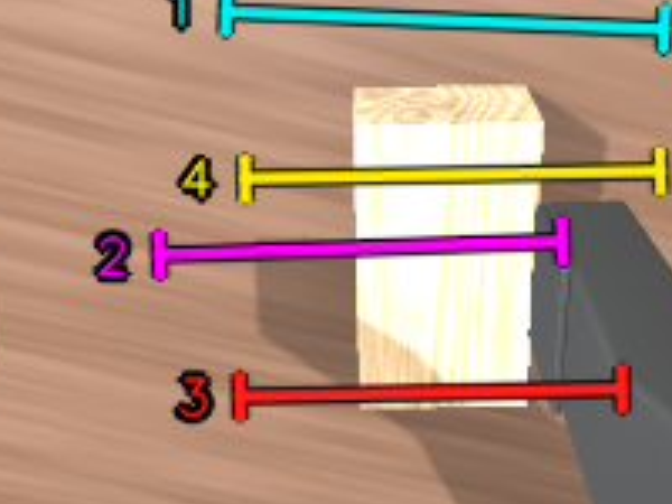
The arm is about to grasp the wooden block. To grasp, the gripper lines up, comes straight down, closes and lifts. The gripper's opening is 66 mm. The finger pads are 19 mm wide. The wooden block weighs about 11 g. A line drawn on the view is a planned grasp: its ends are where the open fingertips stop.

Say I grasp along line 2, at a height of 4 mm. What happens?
It's held firmly, and lifts cleanly.
